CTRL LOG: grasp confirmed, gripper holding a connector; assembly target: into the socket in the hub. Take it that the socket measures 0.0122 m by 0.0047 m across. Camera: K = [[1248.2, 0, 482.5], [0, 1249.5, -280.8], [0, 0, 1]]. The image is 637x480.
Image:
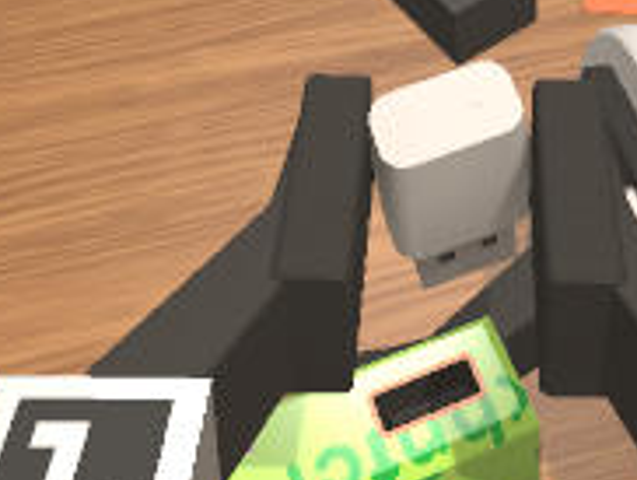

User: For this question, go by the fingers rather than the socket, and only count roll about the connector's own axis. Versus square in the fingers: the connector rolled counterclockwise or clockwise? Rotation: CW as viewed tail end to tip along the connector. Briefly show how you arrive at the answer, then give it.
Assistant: Across its tip, its midline runs from (418, 274) to (511, 239)
Square in the fingers, that would run from (415, 258) to (514, 255)
So it's rolled about 20° counterclockwise
Answer: counterclockwise
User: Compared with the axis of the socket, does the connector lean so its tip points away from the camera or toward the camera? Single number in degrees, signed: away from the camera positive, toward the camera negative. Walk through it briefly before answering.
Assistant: If it were straight, the connector would be seen about 36° from end-on
It's seen about 28° from end-on
Its tail end leans 36 - 28 = 8° toward the camera, so its tip points away from the camera
Answer: 8
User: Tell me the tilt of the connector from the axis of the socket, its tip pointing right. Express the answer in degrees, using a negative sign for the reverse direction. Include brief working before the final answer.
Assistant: Tip at (465, 256)
30 mm back along its center line: (445, 114)
If it were straight, that would be at (460, 79)
The difference has a component of 16.2 px left
At about 9.28 px/mm, that's 16.2 / 9.28 = 1.7 mm
Its tail end leans asin(1.7 / 30) = 3° that way, so its tip points right
Answer: 3
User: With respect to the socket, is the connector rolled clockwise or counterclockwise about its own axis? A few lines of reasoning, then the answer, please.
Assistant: Across its tip, its midline runs from (418, 274) to (511, 239)
Matched to the socket, that would run from (419, 277) to (509, 236)
So it's rolled about 4° clockwise
Answer: clockwise
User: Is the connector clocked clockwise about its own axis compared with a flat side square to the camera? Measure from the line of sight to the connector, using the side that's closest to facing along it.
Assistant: no
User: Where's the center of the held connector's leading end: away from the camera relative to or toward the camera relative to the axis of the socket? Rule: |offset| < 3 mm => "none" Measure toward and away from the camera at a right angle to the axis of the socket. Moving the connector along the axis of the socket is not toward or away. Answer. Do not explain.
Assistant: away
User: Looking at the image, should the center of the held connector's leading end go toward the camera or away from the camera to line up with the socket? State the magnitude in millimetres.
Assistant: toward, 9.9 mm
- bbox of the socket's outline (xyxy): [371, 357, 482, 433]
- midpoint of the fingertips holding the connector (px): (452, 129)
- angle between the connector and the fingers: 75 degrees
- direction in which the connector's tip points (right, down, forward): [0.06, 0.77, 0.63]
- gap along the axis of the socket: 11.5 mm
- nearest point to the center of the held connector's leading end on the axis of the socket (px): (423, 335)
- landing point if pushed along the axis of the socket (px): (466, 315)
